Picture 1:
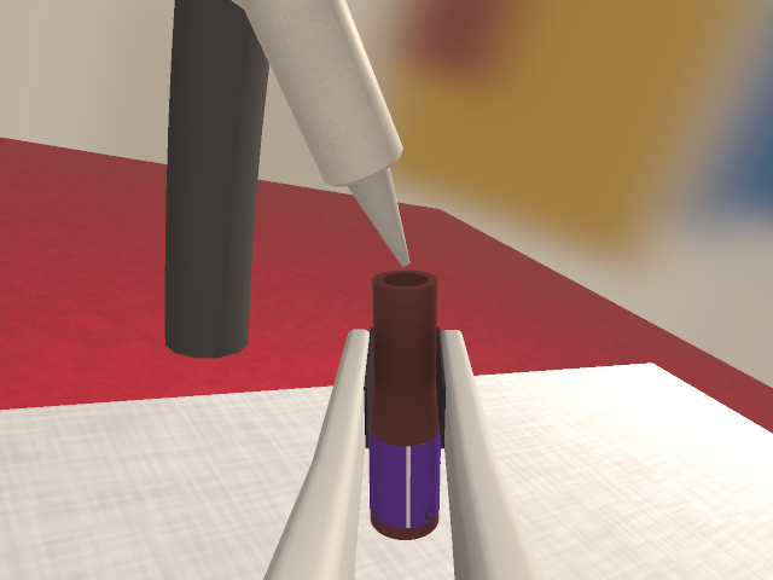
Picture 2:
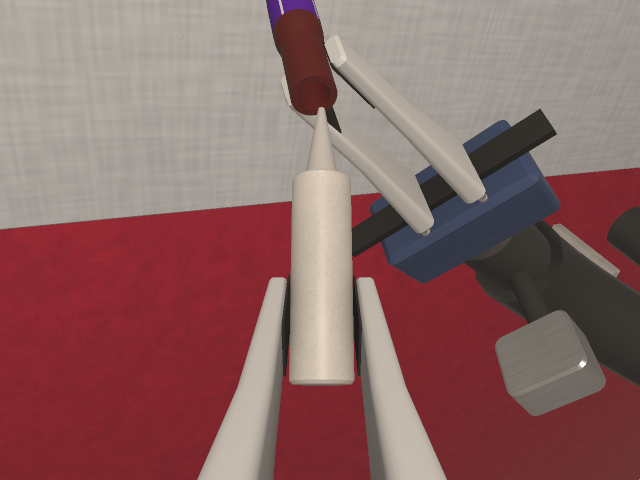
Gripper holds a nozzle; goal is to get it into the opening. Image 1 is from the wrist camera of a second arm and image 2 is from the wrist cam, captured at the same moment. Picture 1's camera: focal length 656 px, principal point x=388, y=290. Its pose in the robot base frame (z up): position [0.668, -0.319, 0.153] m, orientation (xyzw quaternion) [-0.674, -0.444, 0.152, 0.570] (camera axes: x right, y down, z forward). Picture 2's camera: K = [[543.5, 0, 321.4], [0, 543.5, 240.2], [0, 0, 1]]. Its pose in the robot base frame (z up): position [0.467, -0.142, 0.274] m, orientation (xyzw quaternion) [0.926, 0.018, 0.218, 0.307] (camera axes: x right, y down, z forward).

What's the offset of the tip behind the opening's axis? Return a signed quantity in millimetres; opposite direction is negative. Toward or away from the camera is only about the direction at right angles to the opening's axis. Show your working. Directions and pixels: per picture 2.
Picture 2: tip at x=321, y=108, opening at x=314, y=96
Picture 1: tip at x=405, y=264, opening at x=405, y=279
Let g be the gap along the axis, d the offset away from picture 2's camera, and s the offset to the right in picture 2
s ≈ 1.4 mm
In picture 2 it looks 4.8 mm out along the axis: 0.6 g + 0.8 d = 4.8
In picture 1 it looks 3.8 mm out along the axis: 0.96 g - 0.26 d - 0.13 s = 3.8
Solving: g = 4.8 mm, d = 2.4 mm
=> 2.4
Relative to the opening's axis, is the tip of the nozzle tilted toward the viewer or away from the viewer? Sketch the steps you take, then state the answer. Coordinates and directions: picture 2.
If it were straight, the nozzle would be seen about 38° from end-on
It's seen about 59° from end-on
Its rear end leans 59 - 38 = 21° away from the viewer, so its tip points toward the viewer
=> toward
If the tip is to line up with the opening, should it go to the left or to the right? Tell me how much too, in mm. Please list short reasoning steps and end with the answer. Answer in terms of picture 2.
Tip at x=321, y=108, opening at x=314, y=96
Gap along the axis ≈ 4.8 mm
Pushed straight in, it lands at x=319, y=100
Its miss has a component of 3.9 px to the right
Scale that way ≈ 2.82 px/mm
Offset = 3.9 / 2.82 = 1.4 mm
=> left, 1.4 mm
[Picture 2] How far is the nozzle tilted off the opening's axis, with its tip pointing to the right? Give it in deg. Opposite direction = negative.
13
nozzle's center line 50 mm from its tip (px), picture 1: x=323, y=71
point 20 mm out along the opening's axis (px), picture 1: x=405, y=201
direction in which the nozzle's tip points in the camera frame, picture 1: [0.36, 0.81, 0.46]
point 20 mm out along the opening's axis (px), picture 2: x=323, y=132
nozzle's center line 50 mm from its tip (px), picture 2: x=321, y=245
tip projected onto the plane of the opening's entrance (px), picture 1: x=405, y=282
